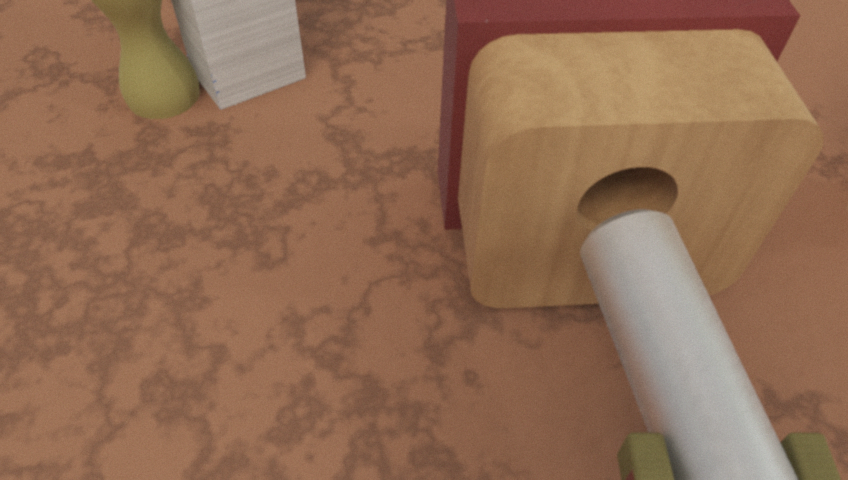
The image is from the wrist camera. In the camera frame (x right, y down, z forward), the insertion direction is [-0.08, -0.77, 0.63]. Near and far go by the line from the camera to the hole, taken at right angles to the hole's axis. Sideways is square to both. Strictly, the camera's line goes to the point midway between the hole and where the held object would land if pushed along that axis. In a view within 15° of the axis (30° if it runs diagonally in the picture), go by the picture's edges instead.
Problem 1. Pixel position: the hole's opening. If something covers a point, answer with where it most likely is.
[627, 202]
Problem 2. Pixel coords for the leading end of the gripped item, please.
[622, 231]
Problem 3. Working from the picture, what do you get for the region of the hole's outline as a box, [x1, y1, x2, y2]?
[577, 166, 677, 234]
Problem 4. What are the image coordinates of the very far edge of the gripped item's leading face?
[627, 247]
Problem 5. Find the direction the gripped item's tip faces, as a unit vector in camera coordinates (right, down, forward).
[-0.21, -0.83, 0.52]
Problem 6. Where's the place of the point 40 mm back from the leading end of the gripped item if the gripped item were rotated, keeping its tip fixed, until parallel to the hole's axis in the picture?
[684, 415]
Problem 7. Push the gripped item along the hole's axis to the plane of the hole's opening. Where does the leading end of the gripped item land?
[618, 217]
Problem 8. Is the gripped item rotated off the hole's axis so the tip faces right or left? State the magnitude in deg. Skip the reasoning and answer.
left, 4°
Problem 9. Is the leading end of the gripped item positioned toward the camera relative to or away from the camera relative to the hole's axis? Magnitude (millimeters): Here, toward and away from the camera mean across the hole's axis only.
away, 3.7 mm
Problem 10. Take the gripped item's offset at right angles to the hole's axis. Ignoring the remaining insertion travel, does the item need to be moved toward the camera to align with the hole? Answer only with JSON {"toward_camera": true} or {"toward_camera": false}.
{"toward_camera": true}
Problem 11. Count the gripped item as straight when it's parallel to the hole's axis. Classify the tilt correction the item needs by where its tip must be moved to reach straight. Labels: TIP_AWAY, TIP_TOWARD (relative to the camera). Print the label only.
TIP_AWAY
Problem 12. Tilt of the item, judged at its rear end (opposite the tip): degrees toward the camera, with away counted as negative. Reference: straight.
-9°
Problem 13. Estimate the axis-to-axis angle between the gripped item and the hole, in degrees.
10°
